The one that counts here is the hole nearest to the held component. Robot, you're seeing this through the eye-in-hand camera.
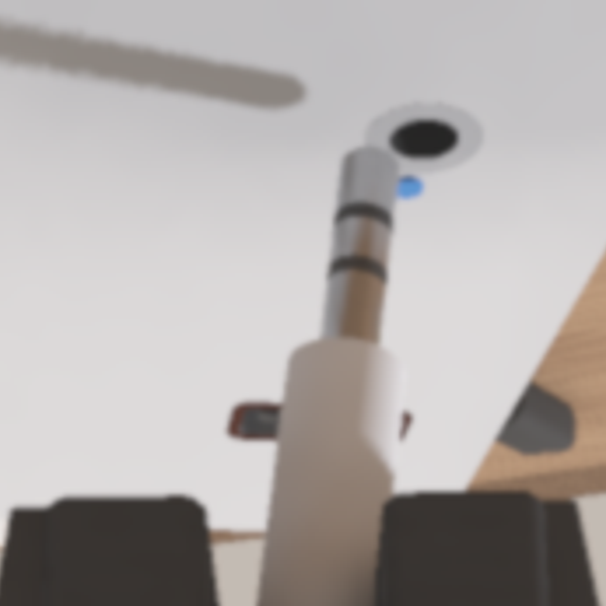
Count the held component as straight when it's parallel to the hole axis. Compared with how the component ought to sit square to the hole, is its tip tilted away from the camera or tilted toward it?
Away from the camera
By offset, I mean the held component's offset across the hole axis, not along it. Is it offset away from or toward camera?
Toward
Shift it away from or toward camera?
Away
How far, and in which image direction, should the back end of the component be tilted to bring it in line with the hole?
7° to the right
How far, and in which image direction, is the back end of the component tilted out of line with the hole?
7° to the left
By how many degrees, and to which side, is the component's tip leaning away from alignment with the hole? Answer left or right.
7 degrees, right
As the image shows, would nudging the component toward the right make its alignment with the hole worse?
No
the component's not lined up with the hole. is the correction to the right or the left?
to the right
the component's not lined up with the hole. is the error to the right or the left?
to the left
